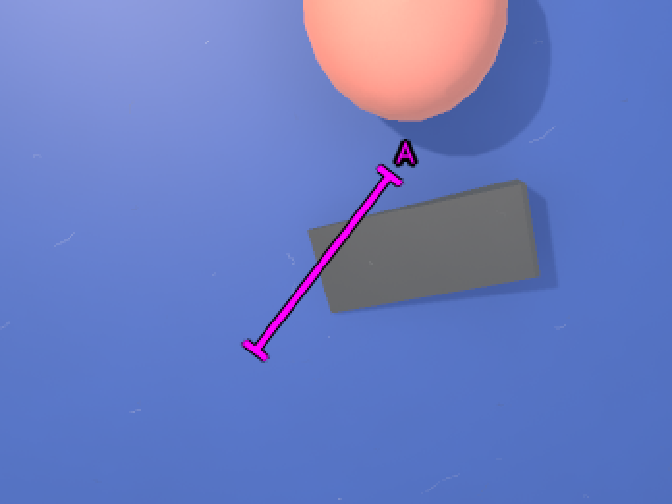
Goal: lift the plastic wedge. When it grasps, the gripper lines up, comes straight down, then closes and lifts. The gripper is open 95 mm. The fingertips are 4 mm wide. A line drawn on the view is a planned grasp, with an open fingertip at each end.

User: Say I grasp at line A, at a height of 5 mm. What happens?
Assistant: A finger catches its edge, and pushes it aside.
